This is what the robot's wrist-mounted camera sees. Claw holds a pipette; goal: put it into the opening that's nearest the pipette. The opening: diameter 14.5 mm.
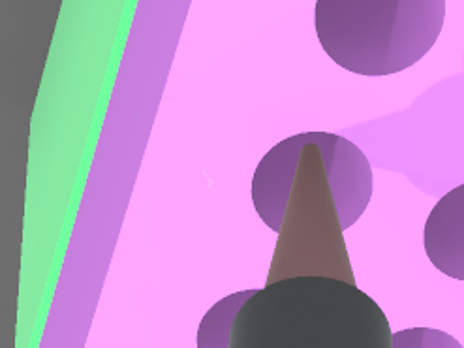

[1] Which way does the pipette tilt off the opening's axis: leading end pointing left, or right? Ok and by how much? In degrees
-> right, 6.8°

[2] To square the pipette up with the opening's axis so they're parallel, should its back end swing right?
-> yes

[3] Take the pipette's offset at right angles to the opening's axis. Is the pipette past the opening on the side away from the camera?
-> No

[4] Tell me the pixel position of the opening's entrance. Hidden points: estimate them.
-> (312, 187)

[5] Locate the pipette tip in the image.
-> (310, 152)

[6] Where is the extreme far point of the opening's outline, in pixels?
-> (324, 238)

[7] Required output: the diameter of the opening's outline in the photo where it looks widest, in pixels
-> 123 px

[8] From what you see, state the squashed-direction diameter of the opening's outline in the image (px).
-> 107 px

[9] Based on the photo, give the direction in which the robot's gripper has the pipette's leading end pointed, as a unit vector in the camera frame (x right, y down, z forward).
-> [0.00, -0.67, 0.74]

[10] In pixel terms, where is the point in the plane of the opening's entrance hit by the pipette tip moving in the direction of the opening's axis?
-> (309, 146)

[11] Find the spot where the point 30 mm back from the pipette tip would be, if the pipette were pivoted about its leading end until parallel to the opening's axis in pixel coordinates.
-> (346, 298)

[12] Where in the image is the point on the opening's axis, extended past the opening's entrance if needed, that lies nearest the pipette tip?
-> (313, 193)
